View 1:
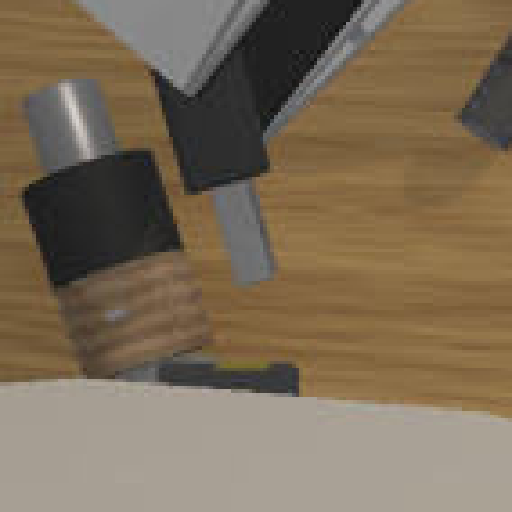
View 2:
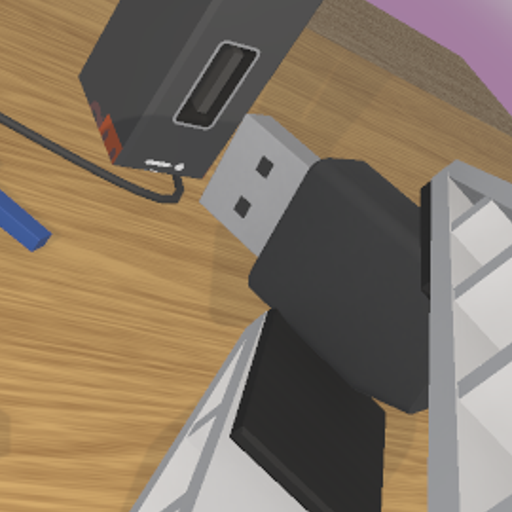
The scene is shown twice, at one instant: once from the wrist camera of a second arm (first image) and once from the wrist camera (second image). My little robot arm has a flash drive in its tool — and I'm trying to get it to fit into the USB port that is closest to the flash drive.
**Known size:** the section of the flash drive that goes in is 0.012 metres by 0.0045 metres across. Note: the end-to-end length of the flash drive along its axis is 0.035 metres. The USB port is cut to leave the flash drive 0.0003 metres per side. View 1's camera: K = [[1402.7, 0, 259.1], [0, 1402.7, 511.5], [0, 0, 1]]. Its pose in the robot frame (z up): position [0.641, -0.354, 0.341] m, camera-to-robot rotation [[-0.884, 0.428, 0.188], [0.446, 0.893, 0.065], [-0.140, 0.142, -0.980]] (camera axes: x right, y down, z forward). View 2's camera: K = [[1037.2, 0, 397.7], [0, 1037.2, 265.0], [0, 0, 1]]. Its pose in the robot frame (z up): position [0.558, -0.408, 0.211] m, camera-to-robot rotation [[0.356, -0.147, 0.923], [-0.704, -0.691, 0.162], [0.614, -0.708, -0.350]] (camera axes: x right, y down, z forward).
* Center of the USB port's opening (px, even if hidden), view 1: [237, 384]
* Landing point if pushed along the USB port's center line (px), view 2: [198, 82]
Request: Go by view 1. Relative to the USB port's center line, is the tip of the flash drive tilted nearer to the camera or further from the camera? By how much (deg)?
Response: 11 degrees further
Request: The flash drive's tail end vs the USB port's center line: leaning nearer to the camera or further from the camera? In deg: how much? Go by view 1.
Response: 11 degrees nearer
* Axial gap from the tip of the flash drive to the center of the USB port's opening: 12.8 mm
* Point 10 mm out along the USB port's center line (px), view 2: [243, 144]
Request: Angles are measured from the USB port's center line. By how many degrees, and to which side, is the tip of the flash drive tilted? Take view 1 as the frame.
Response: 16° to the right
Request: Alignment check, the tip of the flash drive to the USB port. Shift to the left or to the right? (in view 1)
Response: Left
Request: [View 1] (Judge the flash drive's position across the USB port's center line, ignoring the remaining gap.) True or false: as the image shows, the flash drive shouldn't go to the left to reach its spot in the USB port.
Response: False
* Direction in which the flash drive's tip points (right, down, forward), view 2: [-0.69, -0.61, 0.39]
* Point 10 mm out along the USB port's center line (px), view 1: [237, 302]
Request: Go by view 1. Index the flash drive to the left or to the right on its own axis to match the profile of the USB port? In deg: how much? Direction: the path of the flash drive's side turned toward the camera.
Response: 5 degrees right
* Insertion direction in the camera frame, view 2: [-0.41, -0.75, 0.51]
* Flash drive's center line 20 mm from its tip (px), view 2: [353, 266]
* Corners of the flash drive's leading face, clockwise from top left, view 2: [245, 111], [270, 115], [223, 202], [196, 201]
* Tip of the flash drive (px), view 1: [258, 279]
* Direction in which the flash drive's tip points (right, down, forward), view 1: [0.27, 0.93, 0.23]
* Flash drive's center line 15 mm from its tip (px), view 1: [224, 158]
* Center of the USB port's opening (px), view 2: [215, 86]
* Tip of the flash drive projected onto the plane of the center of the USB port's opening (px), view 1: [258, 384]
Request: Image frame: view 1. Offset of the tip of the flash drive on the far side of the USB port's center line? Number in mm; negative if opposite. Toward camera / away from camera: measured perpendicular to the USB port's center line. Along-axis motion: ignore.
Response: 0.0
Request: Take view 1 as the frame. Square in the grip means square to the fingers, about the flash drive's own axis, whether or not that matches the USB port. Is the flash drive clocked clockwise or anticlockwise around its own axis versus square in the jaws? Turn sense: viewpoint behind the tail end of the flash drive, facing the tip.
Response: Anticlockwise
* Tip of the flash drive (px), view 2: [233, 158]
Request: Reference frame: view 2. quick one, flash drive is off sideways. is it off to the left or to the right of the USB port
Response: to the left
